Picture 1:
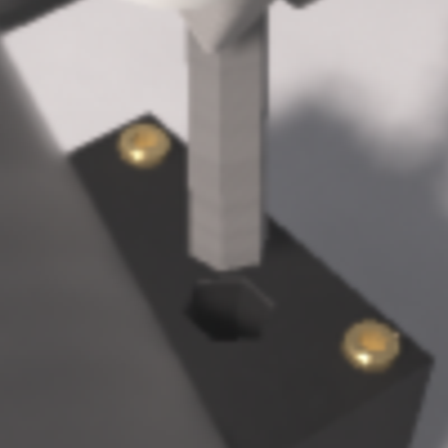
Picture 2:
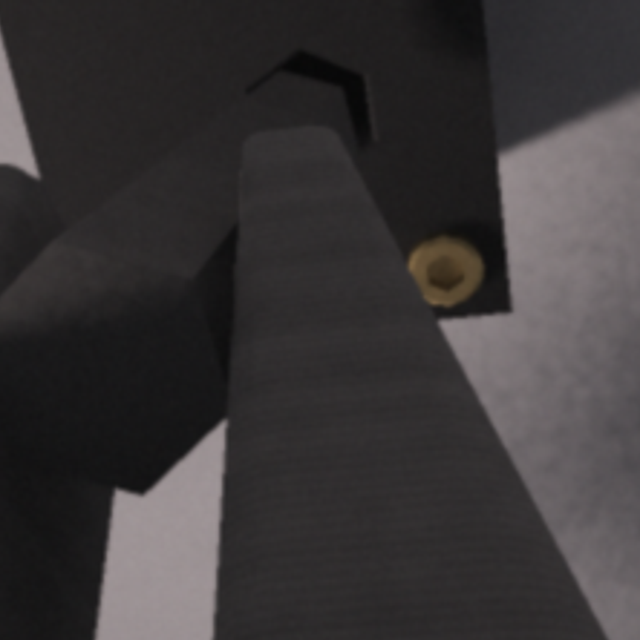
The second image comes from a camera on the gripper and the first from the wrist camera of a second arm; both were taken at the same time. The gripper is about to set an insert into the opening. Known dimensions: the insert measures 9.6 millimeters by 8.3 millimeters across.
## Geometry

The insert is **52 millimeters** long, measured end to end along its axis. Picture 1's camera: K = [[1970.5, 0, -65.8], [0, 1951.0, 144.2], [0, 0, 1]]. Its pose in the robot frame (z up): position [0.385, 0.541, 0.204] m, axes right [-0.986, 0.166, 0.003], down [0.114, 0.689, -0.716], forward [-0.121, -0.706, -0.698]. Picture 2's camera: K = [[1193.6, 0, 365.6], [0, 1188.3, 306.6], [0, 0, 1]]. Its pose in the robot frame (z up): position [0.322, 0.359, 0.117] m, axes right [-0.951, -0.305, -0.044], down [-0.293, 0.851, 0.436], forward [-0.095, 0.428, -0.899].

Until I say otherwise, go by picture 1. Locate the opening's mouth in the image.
(228, 309)
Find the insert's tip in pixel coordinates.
(228, 245)
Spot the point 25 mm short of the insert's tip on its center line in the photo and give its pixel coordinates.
(227, 78)
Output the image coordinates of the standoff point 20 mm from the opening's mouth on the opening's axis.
(247, 197)
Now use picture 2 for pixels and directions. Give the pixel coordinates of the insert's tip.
(297, 132)
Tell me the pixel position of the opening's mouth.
(312, 116)
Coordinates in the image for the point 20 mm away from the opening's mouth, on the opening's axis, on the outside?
(287, 200)
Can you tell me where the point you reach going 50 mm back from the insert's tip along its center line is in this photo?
(116, 351)
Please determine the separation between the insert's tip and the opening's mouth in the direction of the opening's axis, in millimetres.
10.0 mm
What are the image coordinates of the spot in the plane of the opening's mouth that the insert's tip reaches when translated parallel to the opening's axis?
(309, 95)
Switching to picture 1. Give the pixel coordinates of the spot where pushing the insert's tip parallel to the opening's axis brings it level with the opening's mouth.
(219, 300)
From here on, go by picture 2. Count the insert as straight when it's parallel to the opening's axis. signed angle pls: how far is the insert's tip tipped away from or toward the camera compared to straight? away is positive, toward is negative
+7.6°
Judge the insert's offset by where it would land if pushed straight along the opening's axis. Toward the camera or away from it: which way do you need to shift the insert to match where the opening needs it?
Away
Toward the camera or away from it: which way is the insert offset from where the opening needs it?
Toward
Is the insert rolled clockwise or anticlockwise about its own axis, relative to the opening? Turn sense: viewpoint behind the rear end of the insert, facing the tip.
Anticlockwise
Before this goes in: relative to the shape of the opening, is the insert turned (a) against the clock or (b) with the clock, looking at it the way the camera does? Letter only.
a
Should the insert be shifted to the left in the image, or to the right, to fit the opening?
It should be shifted to the right.
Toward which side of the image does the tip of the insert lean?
Right
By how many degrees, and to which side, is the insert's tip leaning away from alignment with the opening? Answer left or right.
4.2 degrees, right
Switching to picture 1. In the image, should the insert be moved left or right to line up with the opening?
Right
